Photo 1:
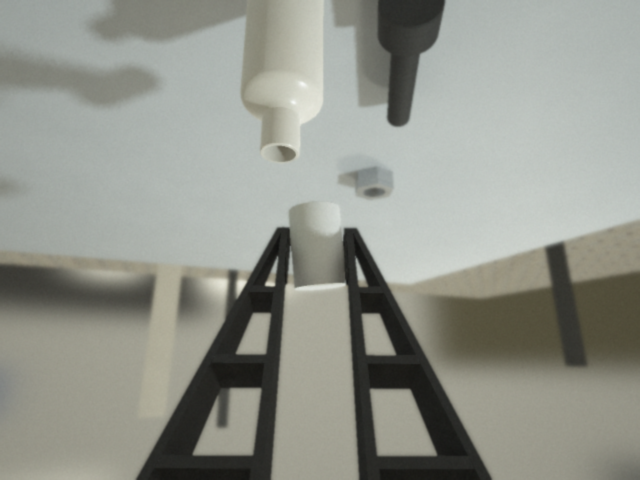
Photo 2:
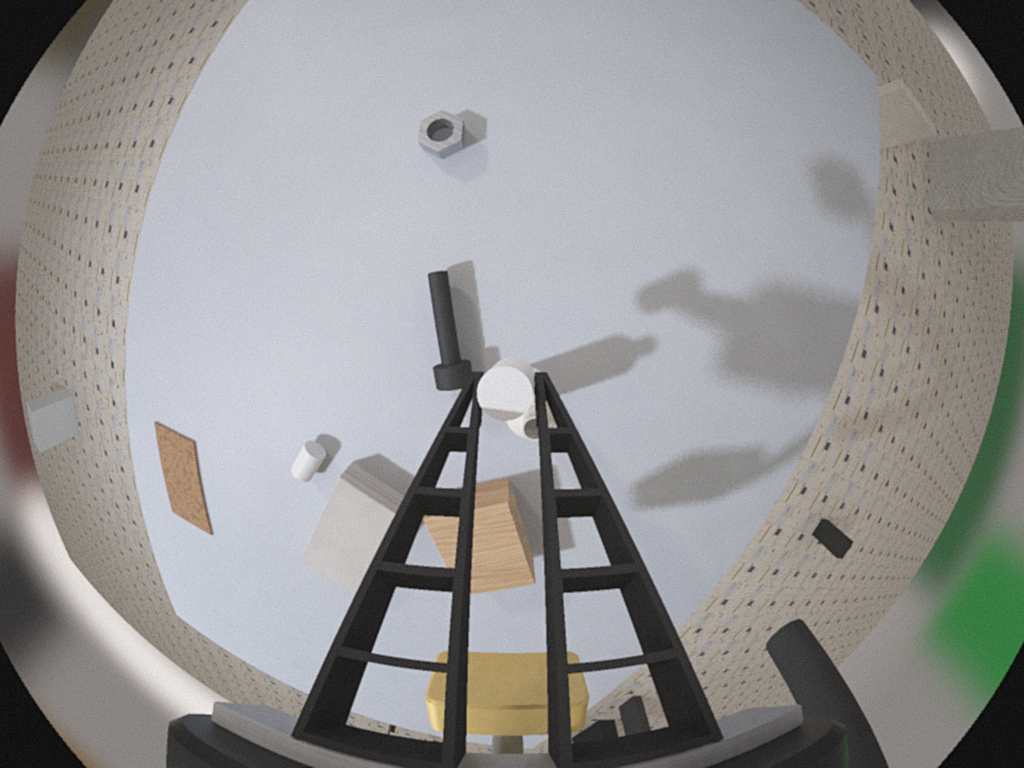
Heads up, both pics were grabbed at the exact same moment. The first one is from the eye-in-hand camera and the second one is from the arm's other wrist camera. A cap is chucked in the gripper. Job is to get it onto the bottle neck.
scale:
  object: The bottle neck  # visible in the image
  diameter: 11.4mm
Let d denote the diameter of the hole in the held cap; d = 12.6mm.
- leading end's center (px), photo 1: (313, 209)
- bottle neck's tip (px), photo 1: (279, 154)
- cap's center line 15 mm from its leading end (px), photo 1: (317, 252)
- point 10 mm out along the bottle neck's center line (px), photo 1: (278, 185)
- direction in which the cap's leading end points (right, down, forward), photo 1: [-0.09, -0.97, 0.23]
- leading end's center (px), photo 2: (512, 379)
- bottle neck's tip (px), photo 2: (534, 428)
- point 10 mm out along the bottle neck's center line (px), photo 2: (536, 438)
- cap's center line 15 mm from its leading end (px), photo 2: (508, 387)
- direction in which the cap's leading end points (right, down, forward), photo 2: [0.09, -0.18, 0.98]
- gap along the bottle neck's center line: 7.7 mm
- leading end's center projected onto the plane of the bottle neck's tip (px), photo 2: (512, 375)
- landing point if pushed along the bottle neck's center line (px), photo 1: (313, 188)
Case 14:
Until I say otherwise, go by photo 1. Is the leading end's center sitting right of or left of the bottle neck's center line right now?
right
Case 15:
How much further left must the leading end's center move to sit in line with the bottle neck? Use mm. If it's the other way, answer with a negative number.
11.0
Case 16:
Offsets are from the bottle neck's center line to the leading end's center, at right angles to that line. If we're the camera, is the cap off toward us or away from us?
away from us
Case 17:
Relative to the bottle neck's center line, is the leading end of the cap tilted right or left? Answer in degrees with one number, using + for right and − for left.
-6
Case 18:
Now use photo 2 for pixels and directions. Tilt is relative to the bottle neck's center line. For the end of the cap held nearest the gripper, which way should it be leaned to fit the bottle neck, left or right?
right
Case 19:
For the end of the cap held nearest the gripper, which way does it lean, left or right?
left
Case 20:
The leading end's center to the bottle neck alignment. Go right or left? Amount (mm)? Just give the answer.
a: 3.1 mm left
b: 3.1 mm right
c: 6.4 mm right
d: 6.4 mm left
c
